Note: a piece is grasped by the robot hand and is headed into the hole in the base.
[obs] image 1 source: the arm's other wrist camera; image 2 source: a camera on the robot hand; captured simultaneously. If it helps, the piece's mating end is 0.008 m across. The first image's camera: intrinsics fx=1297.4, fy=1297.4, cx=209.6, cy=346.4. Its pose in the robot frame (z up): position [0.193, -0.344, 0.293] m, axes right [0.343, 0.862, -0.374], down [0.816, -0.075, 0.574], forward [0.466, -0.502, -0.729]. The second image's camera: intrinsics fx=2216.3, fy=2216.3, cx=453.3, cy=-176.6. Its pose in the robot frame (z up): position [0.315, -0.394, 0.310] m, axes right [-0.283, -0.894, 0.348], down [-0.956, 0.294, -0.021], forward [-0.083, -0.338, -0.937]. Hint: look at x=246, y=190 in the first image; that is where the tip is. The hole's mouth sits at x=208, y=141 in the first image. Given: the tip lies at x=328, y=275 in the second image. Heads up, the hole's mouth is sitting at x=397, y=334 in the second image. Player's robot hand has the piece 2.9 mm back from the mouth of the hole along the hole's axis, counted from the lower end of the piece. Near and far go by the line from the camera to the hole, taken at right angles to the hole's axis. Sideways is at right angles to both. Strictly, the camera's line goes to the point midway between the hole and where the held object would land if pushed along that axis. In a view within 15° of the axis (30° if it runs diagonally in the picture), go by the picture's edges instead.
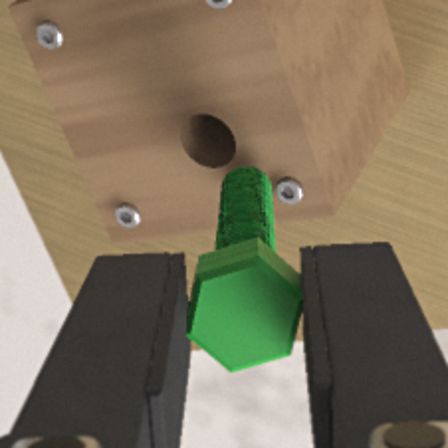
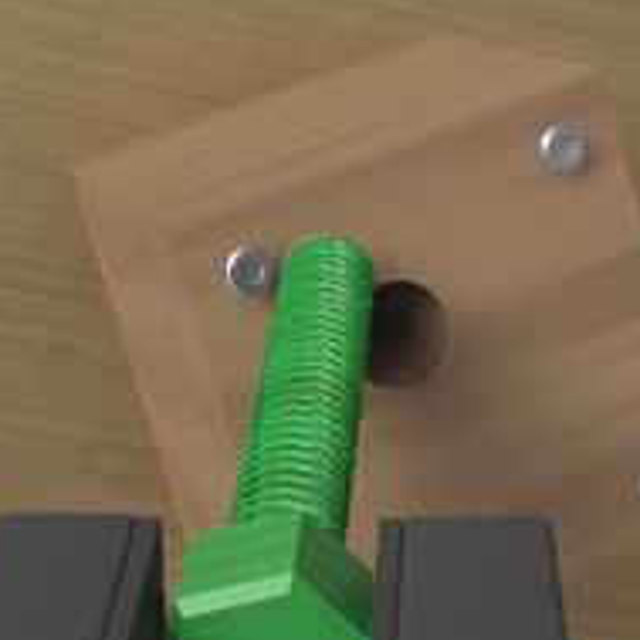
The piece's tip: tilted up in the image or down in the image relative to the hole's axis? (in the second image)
up
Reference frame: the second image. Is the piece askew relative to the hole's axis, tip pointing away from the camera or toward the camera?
away
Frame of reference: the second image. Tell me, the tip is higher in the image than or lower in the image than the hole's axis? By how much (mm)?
higher, 1.3 mm
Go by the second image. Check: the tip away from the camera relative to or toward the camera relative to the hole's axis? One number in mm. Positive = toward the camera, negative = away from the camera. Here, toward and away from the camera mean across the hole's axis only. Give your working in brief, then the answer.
The second image: tip at x=328, y=275, hole at x=397, y=334
The first image: tip at x=246, y=190, hole at x=208, y=141
Let g be the gap along the axis, d the offset away from the second image's camera, and s the offset downward in the second image
s ≈ -1.3 mm
In the second image it looks -7.3 mm out along the axis: 0.38 g + 0.93 d + 0.01 s = -7.3
In the first image it looks 1.9 mm out along the axis: 0.59 g + 0.08 d - 0.8 s = 1.9
Solving: g = 2.7 mm, d = -8.9 mm
=> 8.9
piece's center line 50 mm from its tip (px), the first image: x=244, y=302
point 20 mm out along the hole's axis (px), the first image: x=154, y=206
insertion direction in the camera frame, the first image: [0.37, -0.57, 0.73]
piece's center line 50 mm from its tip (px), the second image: x=270, y=635
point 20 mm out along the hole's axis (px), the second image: x=482, y=385
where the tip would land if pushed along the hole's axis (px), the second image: x=318, y=269
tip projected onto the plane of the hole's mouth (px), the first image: x=253, y=181
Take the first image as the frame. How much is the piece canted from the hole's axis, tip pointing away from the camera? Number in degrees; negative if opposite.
25
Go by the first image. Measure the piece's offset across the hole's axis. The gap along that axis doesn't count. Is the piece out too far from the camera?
Yes
